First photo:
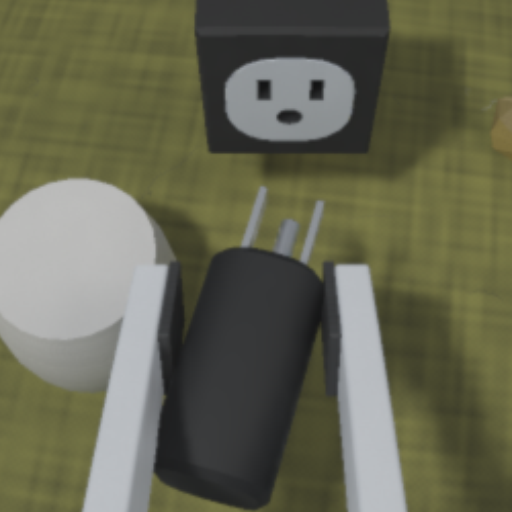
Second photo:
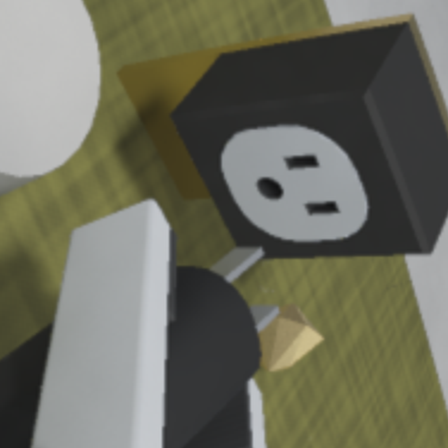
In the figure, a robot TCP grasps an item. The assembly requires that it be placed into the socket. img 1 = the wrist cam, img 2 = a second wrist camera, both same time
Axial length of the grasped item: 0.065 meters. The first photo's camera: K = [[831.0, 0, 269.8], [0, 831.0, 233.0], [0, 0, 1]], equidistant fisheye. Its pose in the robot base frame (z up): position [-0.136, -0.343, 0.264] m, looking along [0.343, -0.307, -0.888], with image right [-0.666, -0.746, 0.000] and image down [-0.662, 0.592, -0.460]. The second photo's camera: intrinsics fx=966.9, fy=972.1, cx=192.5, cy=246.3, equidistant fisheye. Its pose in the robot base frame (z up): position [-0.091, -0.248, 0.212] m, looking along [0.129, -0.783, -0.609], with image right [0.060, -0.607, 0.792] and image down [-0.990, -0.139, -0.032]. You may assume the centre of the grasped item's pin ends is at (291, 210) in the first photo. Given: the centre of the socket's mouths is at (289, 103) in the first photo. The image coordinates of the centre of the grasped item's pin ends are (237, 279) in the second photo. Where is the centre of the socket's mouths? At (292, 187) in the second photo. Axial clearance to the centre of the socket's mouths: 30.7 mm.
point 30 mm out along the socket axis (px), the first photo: (291, 210)
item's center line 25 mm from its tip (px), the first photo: (261, 311)
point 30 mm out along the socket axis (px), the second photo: (235, 277)
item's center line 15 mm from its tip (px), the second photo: (196, 314)
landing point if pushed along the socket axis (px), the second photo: (295, 186)
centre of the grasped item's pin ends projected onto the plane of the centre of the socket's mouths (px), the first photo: (290, 100)

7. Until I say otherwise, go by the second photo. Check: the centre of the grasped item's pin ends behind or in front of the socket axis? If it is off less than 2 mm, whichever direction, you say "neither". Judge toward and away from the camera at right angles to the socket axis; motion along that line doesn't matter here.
neither

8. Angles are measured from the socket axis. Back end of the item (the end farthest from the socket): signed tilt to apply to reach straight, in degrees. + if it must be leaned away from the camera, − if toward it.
10°

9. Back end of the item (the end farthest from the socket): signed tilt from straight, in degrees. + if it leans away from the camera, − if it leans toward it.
-10°

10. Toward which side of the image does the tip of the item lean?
Right

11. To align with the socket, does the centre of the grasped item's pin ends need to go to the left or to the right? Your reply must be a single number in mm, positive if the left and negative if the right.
+0.6
